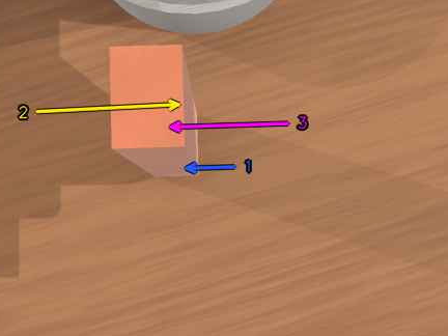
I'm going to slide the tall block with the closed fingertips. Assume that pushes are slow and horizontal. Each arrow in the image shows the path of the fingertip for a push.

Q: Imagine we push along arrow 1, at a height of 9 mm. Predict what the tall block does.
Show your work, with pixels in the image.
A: The push goes from (234, 166) to (186, 168).
In the image, it goes mostly left.
The center of mass is at (165, 127). Projected to the push's height, it's at (174, 143).
The push's line passes below the center of mass.
Pushing left, below the center of mass, turns it clockwise.
Answer: It slides, and turns clockwise by about 15° (seen from above).
